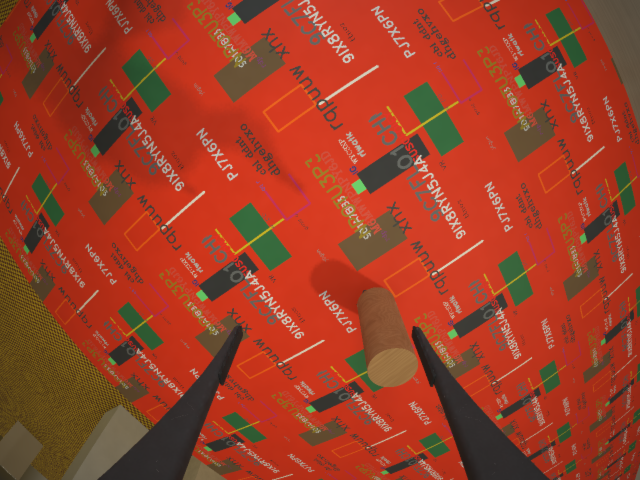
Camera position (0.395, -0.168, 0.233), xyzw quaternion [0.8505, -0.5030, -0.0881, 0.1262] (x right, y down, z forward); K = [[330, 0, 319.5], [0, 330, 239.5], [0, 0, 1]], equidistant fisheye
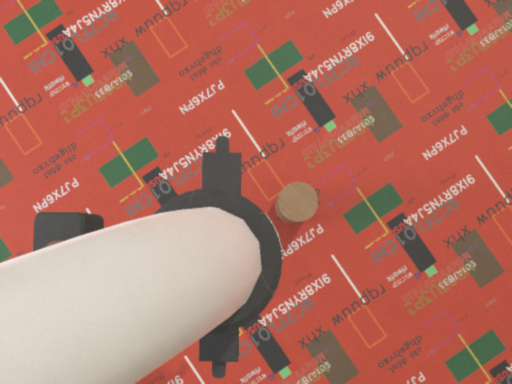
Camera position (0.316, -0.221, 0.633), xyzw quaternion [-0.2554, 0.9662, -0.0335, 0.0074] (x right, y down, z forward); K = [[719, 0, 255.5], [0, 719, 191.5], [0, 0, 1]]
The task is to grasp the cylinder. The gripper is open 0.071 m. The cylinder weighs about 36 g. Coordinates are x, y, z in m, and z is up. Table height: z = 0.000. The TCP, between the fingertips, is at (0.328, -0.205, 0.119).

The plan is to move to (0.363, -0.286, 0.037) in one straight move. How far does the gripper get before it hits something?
All the way

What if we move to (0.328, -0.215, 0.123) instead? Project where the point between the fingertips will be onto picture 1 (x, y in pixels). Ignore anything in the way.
(348, 348)

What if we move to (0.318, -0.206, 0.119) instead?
(319, 349)
